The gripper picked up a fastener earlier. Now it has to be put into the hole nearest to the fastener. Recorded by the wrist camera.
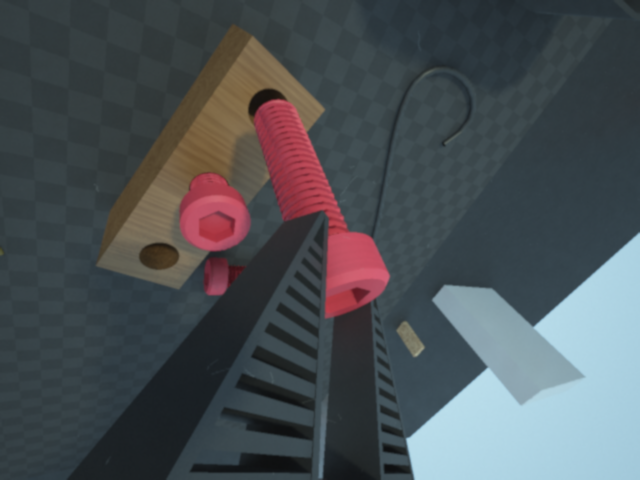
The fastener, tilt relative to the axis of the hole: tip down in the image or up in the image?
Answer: Up
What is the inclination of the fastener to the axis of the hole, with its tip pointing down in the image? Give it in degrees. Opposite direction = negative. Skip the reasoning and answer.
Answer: -18
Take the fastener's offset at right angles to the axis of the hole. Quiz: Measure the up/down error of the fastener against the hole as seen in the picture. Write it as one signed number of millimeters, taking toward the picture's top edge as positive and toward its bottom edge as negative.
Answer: +3.5 mm
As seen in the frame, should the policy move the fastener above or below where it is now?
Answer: Below
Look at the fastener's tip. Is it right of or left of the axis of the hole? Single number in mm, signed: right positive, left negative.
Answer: -2.2
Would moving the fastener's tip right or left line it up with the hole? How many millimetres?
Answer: 2.2 mm right
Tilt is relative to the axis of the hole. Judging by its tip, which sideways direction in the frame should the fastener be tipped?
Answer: Left
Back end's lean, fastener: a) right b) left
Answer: b
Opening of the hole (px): (269, 111)
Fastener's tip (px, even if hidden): (276, 119)
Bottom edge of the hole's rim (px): (271, 132)
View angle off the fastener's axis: 38°
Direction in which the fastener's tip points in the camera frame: [-0.30, -0.82, 0.49]
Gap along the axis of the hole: 23.1 mm
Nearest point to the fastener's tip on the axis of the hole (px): (281, 127)
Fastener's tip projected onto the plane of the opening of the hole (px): (264, 104)
